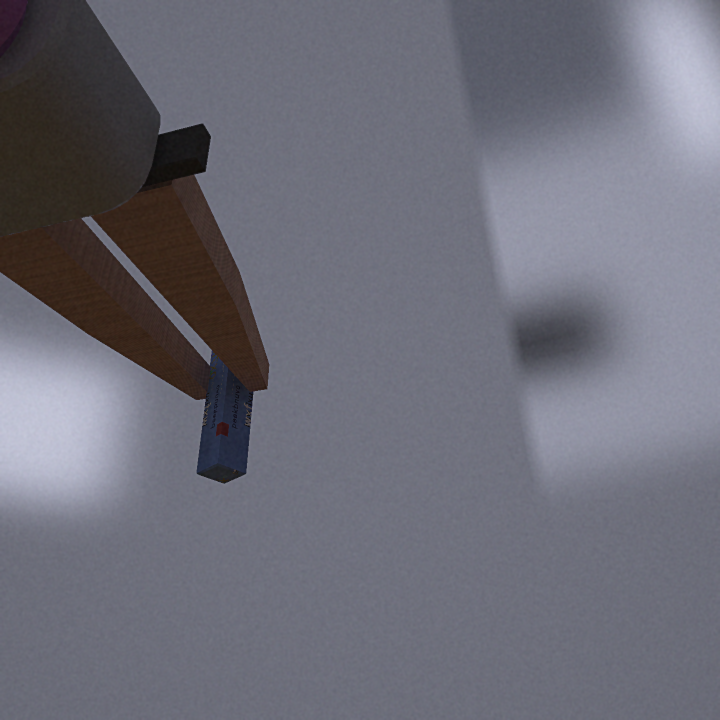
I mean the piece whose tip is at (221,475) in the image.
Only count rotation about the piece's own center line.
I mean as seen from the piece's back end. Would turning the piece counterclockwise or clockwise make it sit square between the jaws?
counterclockwise

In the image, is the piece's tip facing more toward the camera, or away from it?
toward
